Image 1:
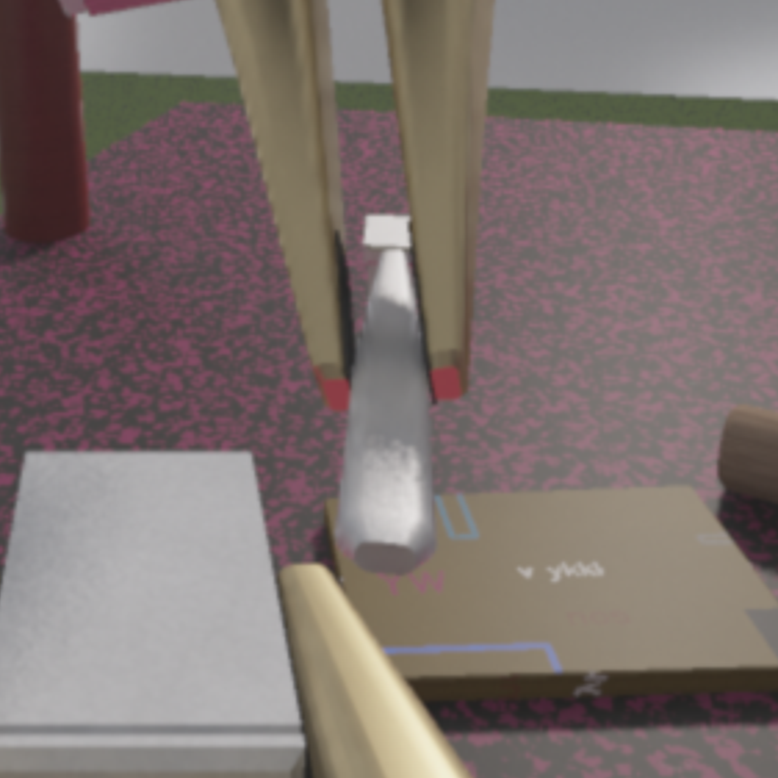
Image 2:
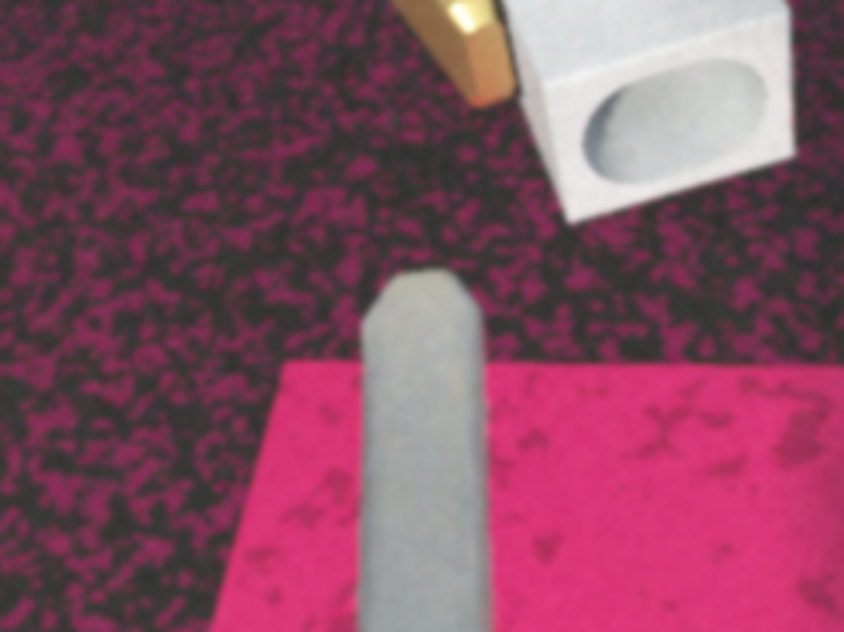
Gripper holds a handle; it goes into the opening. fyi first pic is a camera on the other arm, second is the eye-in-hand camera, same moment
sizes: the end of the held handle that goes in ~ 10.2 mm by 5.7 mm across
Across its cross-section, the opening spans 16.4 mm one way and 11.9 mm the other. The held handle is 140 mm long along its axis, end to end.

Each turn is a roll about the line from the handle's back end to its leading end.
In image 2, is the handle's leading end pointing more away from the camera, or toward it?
away
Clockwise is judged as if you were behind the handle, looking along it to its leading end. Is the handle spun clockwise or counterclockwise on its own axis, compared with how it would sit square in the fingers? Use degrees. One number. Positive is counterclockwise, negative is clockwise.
+11
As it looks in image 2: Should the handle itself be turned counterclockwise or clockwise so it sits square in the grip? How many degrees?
clockwise, 11°
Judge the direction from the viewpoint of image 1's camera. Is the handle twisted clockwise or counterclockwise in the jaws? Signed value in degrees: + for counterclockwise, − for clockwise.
-11
